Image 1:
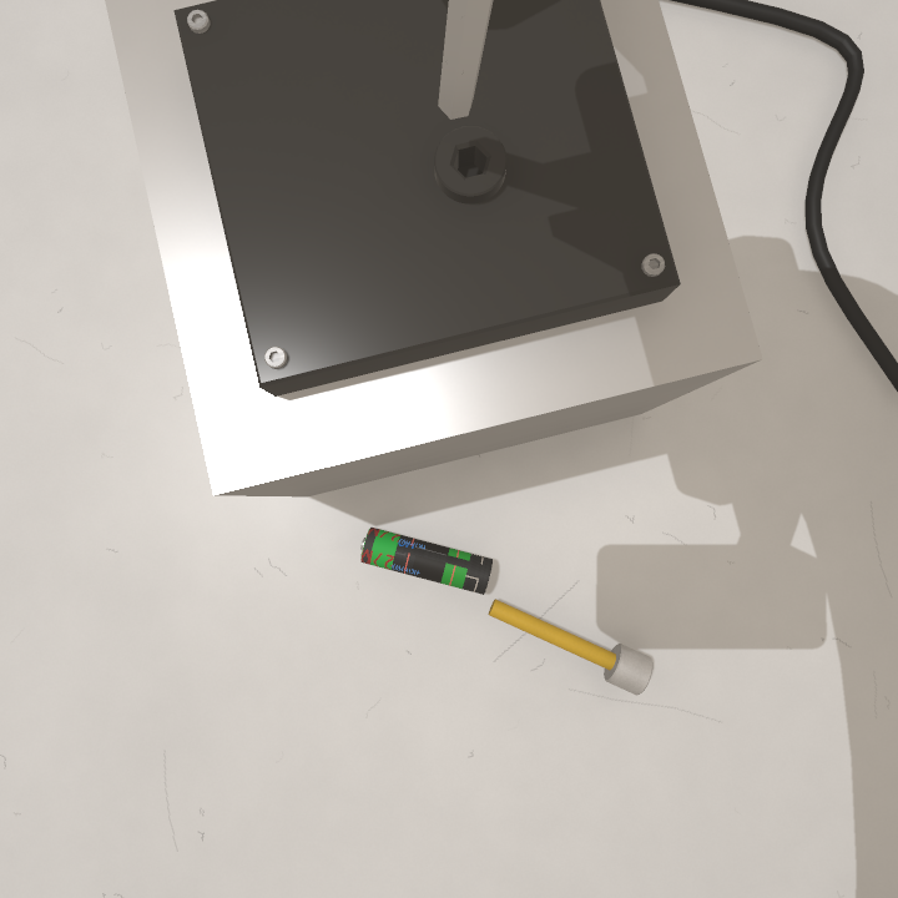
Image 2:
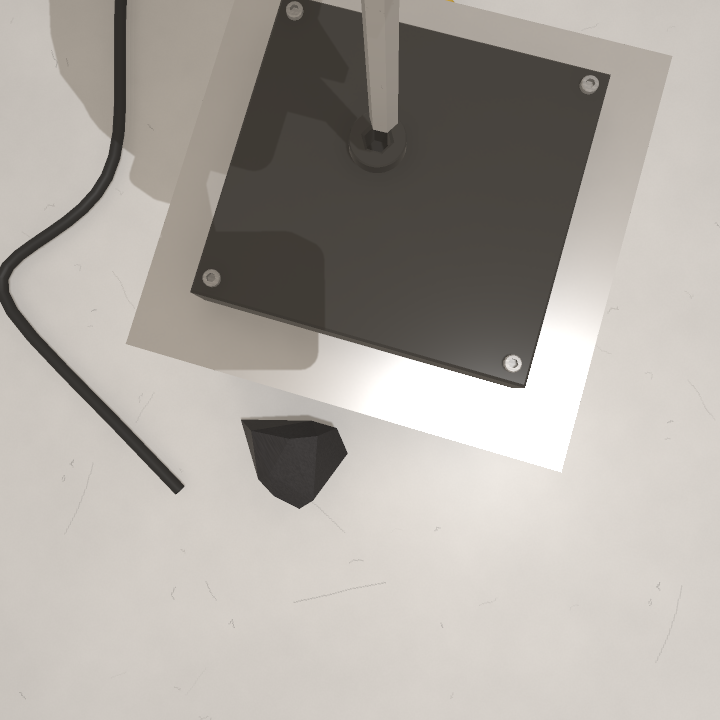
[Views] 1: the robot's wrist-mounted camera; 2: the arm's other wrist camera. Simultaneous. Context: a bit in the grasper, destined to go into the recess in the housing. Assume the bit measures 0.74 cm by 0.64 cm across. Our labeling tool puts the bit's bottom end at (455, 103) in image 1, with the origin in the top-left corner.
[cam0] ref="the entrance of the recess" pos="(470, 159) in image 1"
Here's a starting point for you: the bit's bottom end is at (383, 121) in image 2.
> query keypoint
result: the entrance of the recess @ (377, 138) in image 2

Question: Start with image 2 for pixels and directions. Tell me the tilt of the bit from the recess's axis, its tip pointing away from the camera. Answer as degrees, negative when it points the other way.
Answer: -6.3

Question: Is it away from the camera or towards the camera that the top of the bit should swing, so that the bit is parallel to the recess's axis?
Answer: Towards

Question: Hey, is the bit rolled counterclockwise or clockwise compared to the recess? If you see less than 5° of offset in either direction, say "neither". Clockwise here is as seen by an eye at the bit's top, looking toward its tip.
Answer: neither

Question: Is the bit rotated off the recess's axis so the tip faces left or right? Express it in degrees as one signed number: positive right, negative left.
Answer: 1.5

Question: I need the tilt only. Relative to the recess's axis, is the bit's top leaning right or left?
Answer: Left

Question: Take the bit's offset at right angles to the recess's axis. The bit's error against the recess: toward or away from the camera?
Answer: Toward

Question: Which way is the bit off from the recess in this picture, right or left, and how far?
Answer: Right, 2 mm

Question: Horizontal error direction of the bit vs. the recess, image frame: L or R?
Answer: R
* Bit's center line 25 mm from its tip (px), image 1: (468, 21)
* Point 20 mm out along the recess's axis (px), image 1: (473, 106)
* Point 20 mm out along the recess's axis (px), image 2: (377, 97)
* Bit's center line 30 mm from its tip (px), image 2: (380, 23)
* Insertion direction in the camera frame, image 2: [0.04, 0.07, 1.00]
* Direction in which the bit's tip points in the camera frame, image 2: [0.07, 0.17, 0.98]
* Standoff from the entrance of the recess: 17 mm
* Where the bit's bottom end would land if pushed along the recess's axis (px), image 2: (383, 152)
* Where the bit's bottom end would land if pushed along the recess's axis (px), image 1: (455, 148)
